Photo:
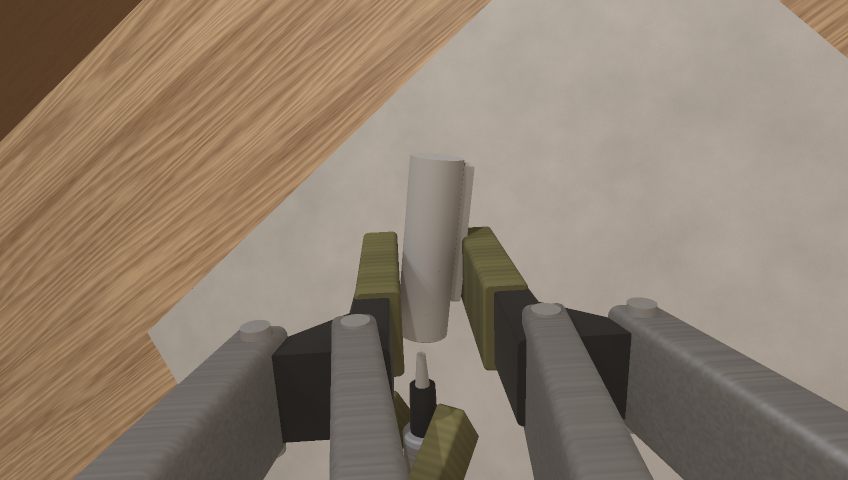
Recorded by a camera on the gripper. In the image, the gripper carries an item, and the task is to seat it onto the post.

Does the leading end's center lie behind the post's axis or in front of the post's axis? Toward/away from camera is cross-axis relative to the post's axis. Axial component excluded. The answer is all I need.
In front

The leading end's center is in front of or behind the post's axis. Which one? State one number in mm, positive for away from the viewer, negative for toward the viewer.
-14.4

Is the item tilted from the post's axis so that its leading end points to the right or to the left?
Left

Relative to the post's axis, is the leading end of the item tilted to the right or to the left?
Left

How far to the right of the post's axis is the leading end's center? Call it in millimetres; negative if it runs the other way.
0.5

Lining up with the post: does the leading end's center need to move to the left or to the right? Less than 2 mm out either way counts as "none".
none

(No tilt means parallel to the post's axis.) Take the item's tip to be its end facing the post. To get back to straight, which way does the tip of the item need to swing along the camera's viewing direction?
Away from the camera

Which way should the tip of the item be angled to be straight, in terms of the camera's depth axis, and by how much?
Away from the camera, 2°
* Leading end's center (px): (421, 332)
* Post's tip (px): (421, 353)
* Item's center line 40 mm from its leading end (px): (436, 170)
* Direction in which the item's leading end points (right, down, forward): [-0.08, 0.96, 0.26]
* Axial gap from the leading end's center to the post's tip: 13.5 mm
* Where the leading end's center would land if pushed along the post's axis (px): (423, 380)
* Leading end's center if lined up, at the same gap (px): (419, 308)
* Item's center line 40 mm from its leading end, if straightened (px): (414, 171)
